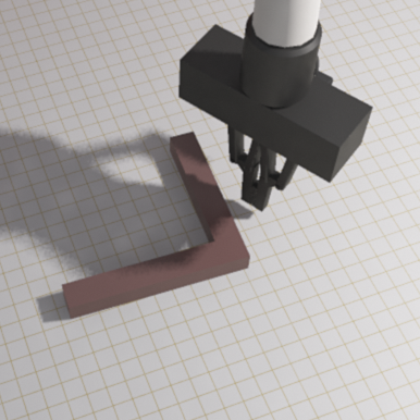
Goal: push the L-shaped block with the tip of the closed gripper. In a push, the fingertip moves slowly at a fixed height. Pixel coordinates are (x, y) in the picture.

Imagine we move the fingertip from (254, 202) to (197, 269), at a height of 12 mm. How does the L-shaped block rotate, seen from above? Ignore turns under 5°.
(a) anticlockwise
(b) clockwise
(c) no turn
b
